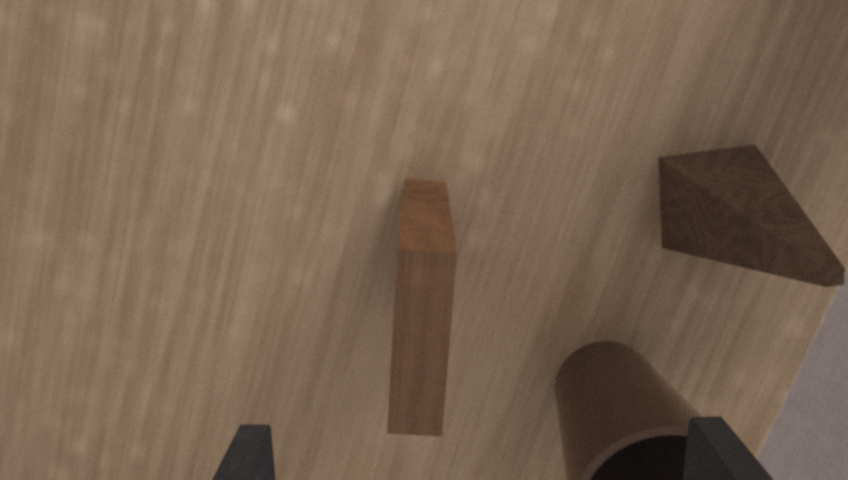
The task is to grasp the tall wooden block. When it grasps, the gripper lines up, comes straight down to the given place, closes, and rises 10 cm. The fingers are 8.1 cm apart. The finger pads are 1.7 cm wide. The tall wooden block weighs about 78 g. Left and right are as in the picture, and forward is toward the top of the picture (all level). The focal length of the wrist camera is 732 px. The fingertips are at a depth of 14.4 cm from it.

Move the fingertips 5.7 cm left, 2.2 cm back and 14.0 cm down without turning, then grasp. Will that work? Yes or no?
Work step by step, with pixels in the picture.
Open fingertips: (200, 300) and (409, 297)
Their height above the table: 6.0 cm
Way in: a finger hits the tall wooden block at (420, 327).
Answer: No

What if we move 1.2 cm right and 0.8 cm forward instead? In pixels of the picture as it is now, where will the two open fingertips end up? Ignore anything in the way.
(334, 420) and (753, 413)

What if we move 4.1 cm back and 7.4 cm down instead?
(327, 436) and (589, 431)

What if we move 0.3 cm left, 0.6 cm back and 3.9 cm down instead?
(292, 388) and (616, 383)
